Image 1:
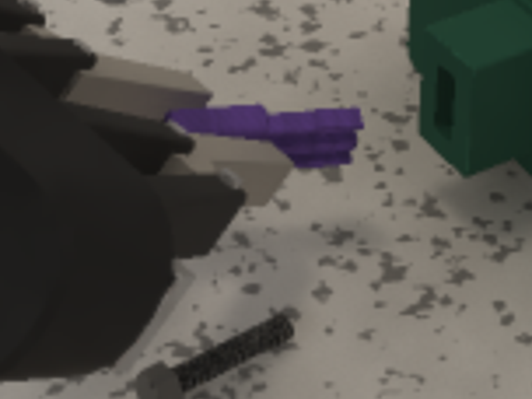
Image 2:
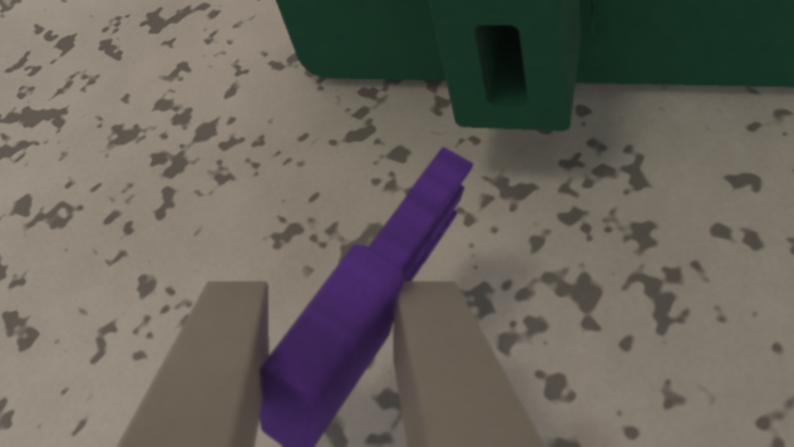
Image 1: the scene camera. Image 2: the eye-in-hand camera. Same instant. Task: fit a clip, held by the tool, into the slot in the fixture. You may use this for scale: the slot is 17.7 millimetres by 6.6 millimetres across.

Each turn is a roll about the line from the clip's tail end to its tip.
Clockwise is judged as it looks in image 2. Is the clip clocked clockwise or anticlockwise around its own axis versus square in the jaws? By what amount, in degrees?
Clockwise, 4°

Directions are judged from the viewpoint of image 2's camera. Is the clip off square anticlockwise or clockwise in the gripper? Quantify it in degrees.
Clockwise, 4°

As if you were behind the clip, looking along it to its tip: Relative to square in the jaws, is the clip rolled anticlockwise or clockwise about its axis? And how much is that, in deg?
Clockwise, 4°

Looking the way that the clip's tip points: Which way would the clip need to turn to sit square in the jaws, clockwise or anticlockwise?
Anticlockwise
